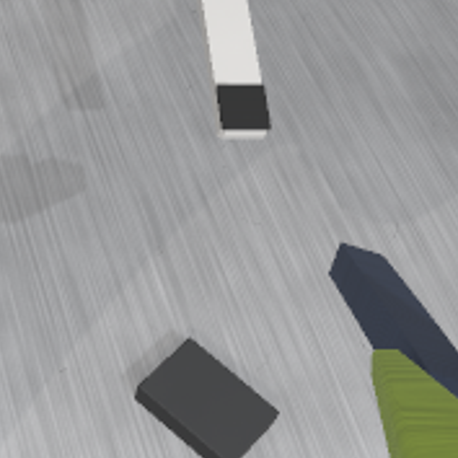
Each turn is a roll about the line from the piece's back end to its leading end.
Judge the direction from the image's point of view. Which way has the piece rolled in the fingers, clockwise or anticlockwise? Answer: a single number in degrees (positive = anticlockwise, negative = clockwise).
-15
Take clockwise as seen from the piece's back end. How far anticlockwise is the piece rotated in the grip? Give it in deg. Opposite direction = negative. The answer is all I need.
-15
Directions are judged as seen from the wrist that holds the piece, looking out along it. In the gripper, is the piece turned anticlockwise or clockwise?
Clockwise
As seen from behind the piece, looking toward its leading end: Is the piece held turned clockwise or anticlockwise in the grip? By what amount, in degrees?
Clockwise, 15 deg
